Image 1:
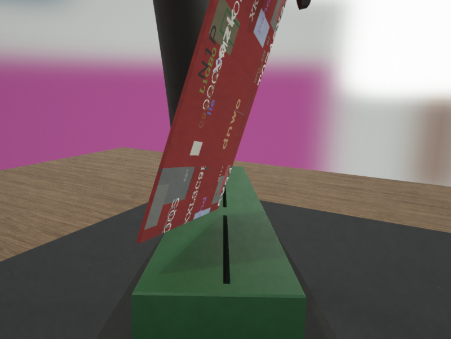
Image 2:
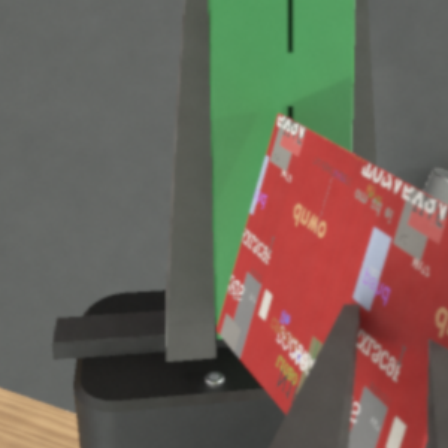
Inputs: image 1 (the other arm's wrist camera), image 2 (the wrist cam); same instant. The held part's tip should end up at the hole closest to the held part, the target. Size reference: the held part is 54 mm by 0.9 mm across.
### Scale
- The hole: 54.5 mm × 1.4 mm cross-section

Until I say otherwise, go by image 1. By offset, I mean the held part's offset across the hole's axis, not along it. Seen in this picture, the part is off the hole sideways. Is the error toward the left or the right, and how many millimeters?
Toward the left, 10.5 mm

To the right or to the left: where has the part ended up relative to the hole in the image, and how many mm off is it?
To the left, 10.5 mm

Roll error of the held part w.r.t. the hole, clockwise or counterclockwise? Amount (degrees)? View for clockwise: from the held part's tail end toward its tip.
Clockwise, 17.2 deg

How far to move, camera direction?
0.7 mm toward the camera.

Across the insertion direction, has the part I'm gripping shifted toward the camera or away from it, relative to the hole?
It has shifted away from the camera.

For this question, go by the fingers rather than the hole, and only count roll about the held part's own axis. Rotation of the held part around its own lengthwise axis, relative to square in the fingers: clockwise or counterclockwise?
Clockwise

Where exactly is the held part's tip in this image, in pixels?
(187, 221)

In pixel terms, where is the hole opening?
(225, 240)

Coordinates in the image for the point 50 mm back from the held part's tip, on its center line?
(245, 42)

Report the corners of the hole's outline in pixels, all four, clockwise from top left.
(223, 216), (227, 216), (230, 281), (223, 281)

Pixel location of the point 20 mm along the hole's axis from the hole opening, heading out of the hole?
(227, 168)

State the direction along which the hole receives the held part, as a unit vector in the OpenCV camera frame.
[-0.02, 0.99, 0.12]

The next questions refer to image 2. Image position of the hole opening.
(290, 215)

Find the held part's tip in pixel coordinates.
(247, 223)

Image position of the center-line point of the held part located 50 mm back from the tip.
(342, 304)

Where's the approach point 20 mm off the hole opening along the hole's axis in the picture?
(300, 245)

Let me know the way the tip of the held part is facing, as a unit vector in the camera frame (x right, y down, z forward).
[-0.50, -0.26, 0.83]

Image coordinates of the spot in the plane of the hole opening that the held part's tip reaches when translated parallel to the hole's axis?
(246, 216)

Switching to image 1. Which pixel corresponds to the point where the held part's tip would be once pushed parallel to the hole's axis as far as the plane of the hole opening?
(187, 239)

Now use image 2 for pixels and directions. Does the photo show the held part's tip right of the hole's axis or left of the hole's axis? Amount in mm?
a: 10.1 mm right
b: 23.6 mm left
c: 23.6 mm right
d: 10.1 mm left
d

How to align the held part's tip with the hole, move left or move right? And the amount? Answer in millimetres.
Right, 10.1 mm
